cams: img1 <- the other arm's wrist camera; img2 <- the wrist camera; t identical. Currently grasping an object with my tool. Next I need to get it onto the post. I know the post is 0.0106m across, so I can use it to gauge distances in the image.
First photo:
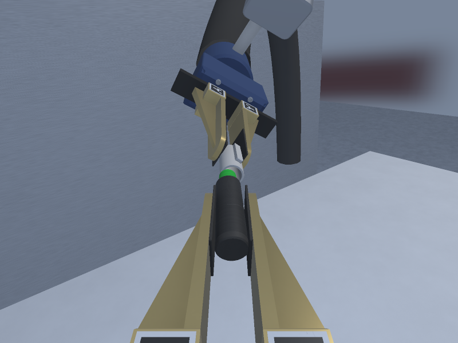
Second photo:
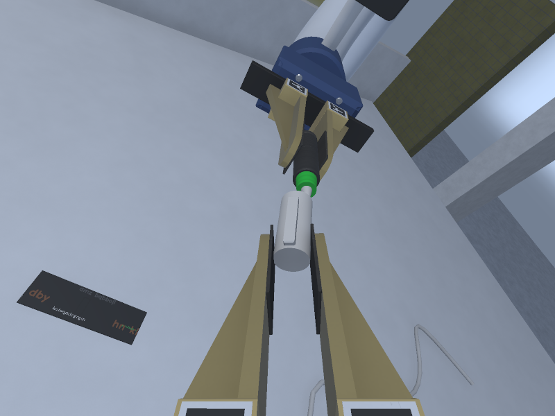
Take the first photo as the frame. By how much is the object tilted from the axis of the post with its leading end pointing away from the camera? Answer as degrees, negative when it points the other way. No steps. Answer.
-6.1
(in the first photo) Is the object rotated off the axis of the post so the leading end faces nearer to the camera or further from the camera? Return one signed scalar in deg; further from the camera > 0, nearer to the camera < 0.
-6.1
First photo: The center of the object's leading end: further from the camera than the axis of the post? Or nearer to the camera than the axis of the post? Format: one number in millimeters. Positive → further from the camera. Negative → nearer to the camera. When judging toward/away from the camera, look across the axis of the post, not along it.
+4
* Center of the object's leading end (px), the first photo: (232, 175)
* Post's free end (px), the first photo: (227, 170)
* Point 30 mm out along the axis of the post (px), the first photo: (225, 147)
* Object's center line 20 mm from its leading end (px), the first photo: (230, 162)
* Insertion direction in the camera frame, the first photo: [0.04, 0.52, -0.85]
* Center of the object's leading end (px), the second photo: (296, 202)
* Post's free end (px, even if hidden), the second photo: (306, 197)
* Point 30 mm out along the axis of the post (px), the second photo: (307, 241)
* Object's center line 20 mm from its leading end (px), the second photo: (293, 233)
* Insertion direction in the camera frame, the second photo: [0.06, -0.60, 0.80]
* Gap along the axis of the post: 1 mm
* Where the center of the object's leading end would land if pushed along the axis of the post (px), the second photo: (296, 201)
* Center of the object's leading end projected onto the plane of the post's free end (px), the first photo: (232, 176)
